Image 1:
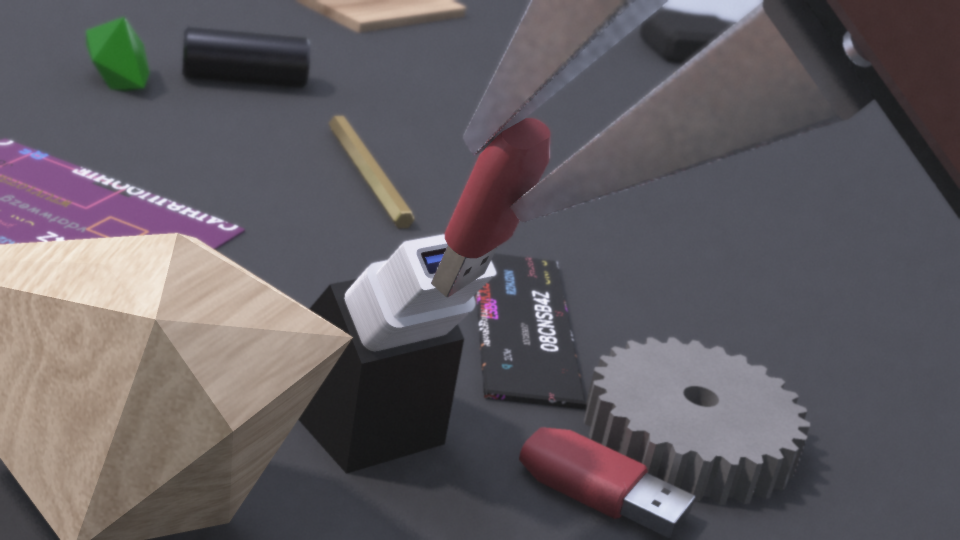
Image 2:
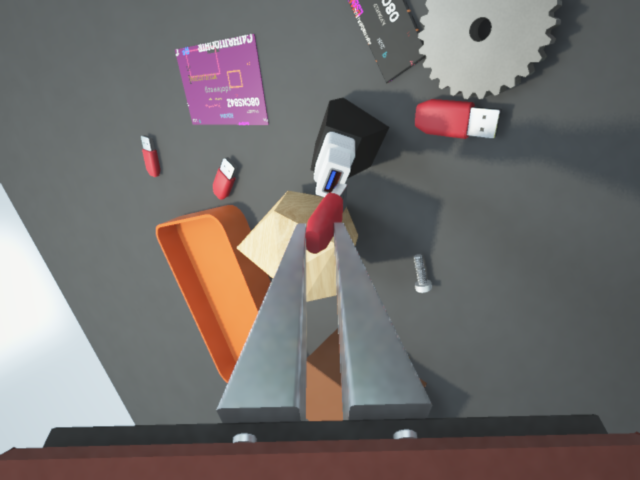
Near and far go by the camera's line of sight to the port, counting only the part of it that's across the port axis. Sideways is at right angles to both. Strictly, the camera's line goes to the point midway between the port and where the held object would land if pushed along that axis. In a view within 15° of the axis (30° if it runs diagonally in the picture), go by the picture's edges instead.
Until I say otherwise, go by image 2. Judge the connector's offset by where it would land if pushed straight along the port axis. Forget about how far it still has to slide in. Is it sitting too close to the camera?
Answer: No
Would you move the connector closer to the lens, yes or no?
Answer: Yes
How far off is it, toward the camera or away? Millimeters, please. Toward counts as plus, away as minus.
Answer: -4 mm
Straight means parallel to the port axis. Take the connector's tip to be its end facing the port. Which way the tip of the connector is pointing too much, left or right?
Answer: It points too much to the right.
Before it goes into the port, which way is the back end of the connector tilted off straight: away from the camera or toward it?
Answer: The back end is tilted 4.1° toward the camera.
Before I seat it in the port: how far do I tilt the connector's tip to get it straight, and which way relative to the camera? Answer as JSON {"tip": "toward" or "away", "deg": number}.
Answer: {"tip": "toward", "deg": 4.1}
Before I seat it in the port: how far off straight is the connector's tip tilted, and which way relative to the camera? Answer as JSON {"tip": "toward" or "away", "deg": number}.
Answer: {"tip": "away", "deg": 4.1}
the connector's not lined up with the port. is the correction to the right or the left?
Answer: to the left
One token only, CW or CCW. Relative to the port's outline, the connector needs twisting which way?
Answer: CW
